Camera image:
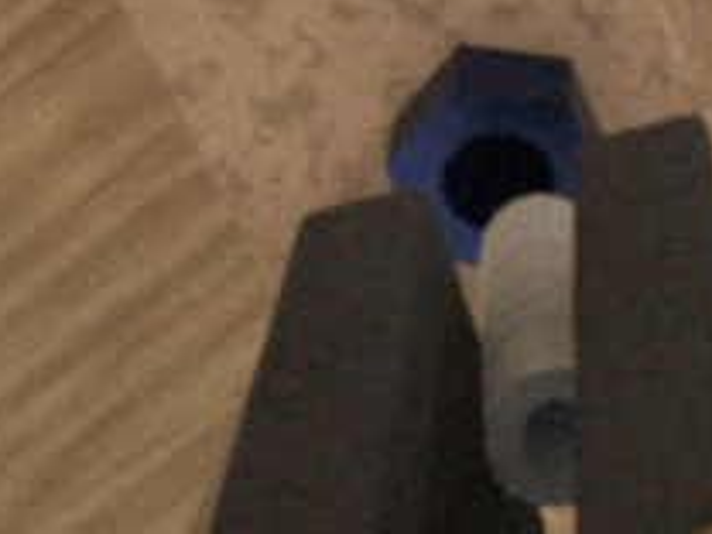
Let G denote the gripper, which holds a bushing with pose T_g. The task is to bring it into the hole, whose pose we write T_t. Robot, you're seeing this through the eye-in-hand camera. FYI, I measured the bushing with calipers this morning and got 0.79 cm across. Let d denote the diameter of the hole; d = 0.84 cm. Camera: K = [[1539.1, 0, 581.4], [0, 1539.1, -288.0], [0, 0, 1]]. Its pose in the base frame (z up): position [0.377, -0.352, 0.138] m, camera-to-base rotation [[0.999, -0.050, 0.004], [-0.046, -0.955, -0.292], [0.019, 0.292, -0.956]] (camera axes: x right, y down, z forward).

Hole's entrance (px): [498, 183]
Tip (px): [540, 253]
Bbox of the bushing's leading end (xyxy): [481, 195, 599, 310]
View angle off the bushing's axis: 23°
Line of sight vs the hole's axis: 34°
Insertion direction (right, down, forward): [-0.02, -0.29, 0.96]
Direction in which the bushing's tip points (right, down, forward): [-0.07, -0.06, 1.00]
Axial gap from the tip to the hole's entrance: 8.9 mm
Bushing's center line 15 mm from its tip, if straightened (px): [538, 417]
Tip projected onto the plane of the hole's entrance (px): [541, 175]
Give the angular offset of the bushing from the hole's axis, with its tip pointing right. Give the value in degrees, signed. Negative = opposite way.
-2
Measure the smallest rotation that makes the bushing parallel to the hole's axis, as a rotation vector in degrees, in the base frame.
[14, -3, 0]
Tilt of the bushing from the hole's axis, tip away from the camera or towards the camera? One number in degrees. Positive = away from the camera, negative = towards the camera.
14
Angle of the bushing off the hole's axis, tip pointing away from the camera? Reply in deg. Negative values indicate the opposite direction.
14
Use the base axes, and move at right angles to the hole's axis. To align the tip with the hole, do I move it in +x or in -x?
-x
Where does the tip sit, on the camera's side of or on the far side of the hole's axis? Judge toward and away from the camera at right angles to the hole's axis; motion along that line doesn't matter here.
Camera's side
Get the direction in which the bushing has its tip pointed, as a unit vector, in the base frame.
[-0.06, -0.23, -0.97]
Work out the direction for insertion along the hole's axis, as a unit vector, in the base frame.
[0.00, 0.00, -1.00]
